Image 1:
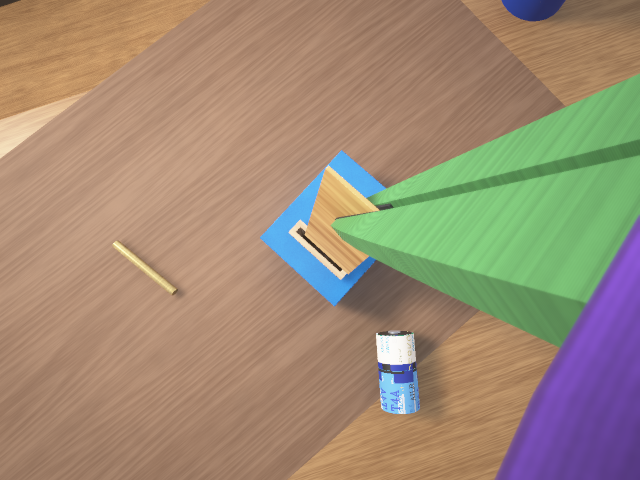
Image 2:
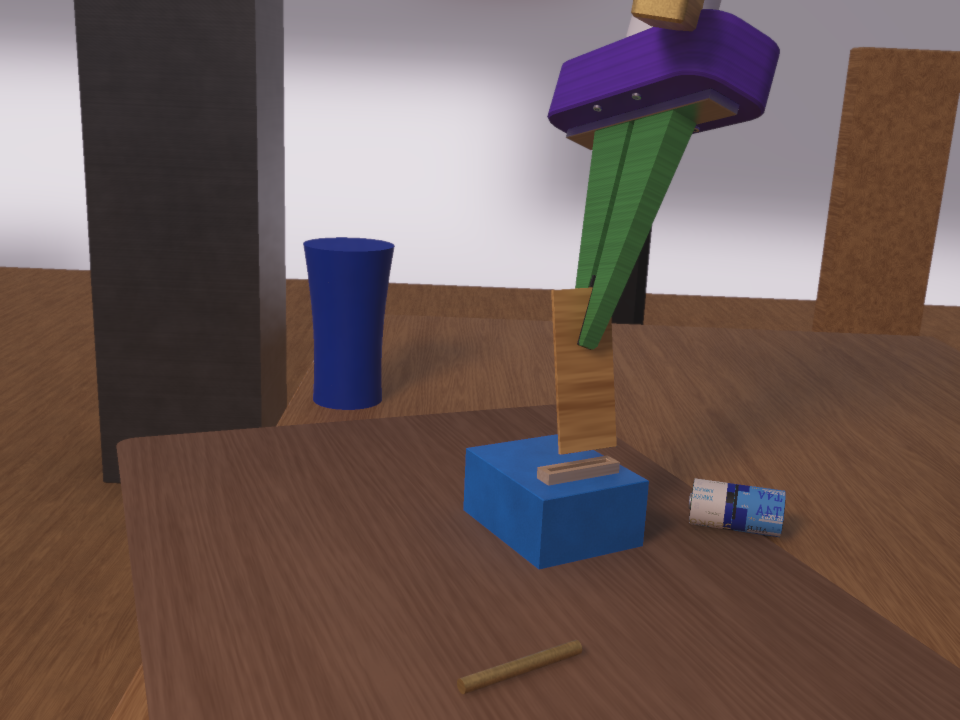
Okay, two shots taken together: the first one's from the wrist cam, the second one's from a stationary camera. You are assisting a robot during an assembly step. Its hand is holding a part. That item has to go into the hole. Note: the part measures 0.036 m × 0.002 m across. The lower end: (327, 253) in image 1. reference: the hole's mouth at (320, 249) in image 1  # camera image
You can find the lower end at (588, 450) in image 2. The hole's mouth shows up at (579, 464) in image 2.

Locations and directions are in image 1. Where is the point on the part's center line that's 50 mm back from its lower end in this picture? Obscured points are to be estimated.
(343, 227)
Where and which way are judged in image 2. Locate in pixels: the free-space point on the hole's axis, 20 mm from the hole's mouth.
(581, 429)
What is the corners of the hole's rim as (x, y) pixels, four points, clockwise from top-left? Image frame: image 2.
(546, 468), (606, 458), (610, 461), (551, 471)
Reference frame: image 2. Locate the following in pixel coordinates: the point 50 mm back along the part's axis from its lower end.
(584, 356)
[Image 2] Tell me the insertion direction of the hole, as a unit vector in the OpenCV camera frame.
[-0.04, 0.96, 0.27]
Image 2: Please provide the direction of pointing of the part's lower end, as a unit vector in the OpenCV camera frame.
[0.05, 1.00, 0.08]
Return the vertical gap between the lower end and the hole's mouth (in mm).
7.1 mm
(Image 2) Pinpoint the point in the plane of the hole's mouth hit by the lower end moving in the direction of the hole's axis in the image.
(587, 462)
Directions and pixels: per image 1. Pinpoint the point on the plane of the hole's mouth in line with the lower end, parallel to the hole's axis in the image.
(327, 254)
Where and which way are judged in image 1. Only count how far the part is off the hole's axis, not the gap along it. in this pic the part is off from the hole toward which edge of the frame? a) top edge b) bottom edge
b
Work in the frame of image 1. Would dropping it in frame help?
No
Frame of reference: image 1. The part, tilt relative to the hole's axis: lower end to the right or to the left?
left
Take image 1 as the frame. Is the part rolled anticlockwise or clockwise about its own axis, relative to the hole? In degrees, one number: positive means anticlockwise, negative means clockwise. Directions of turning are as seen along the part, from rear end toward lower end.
0
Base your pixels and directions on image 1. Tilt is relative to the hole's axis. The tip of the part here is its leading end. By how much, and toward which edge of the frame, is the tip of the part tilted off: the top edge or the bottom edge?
9° toward the bottom edge
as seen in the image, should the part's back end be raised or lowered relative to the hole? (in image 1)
it should be lowered.
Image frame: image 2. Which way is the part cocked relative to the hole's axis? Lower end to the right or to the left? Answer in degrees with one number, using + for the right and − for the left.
7
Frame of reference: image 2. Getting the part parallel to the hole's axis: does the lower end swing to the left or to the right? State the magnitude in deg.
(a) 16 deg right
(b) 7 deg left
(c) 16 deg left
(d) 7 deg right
b
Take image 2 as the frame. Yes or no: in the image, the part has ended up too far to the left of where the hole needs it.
No
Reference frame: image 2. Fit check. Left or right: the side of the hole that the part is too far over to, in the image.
Right
